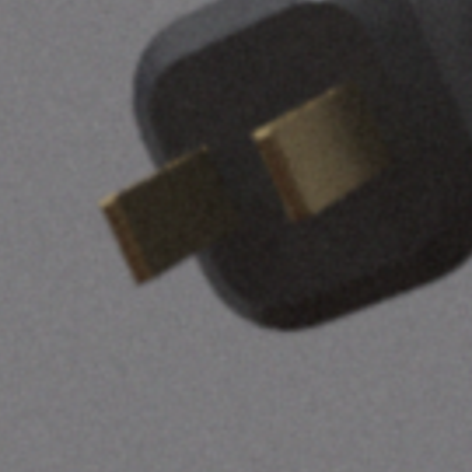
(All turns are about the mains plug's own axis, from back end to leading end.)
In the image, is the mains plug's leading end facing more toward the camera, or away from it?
toward
